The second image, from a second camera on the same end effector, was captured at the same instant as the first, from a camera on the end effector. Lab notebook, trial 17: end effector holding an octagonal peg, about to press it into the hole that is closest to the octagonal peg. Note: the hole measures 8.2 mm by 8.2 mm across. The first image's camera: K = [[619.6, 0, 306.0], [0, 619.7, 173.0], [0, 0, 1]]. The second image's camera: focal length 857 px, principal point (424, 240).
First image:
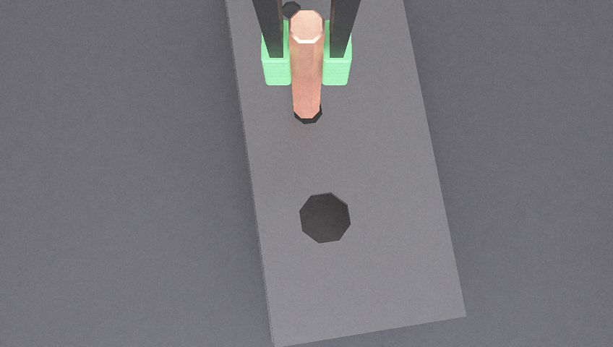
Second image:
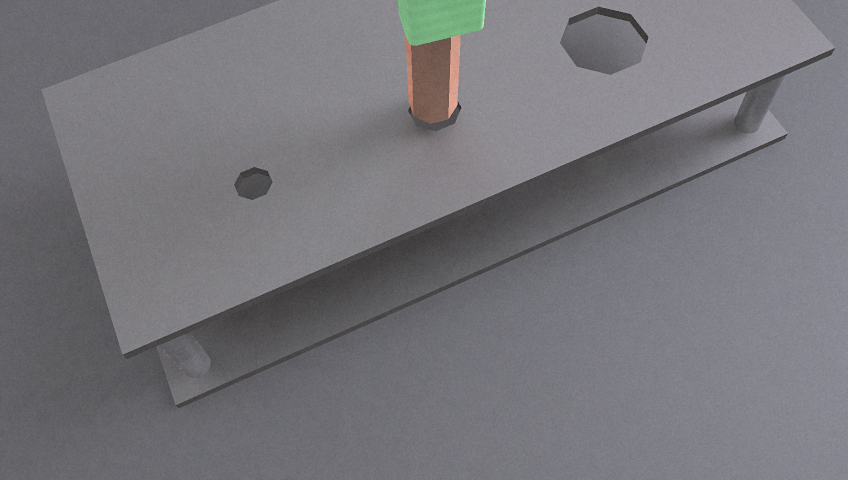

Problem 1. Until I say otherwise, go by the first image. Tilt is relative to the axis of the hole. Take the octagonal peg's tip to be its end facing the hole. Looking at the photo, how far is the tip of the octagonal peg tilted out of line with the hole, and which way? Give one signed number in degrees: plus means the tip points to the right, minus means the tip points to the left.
4.3°
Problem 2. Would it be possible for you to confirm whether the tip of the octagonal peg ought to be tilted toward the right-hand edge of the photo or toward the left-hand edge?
It ought to be tilted toward the left-hand edge.
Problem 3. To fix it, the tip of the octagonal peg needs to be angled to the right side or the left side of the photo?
It needs to be angled to the left side.
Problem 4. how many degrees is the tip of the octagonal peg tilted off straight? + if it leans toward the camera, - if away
-2.7°
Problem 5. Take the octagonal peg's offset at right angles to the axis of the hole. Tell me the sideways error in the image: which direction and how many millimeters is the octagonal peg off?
Left, 0.6 mm
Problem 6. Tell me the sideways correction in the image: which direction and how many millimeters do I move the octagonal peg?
Right, 0.6 mm
